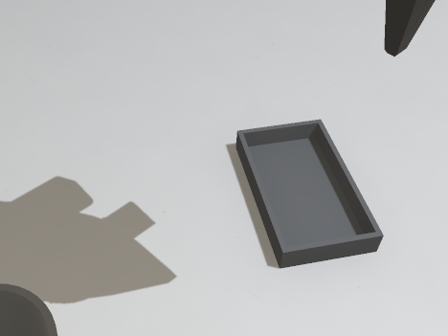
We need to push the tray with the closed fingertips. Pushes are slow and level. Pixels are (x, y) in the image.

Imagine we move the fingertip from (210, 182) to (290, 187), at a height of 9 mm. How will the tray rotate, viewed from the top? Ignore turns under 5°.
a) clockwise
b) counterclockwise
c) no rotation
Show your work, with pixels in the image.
In the image, it goes mostly right.
The center of mass is at (301, 190).
The push's line passes through the center of mass.
Pushing right, through the center of mass, slides it with almost no turn.
Answer: c
